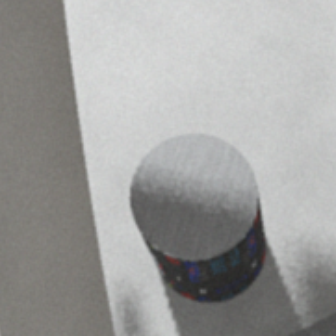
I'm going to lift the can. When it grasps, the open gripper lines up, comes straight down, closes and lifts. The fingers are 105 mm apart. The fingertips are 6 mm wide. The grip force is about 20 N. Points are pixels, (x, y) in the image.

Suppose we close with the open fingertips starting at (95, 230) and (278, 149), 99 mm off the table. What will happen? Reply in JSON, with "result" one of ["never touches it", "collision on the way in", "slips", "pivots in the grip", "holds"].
{"result": "holds"}
